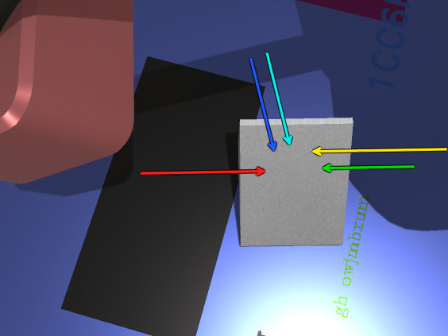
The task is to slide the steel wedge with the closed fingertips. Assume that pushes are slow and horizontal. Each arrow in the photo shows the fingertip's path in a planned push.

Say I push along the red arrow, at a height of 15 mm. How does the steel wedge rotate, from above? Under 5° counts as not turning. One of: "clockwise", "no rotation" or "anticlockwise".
no rotation

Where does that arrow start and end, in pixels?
From (141, 173) to (263, 171)
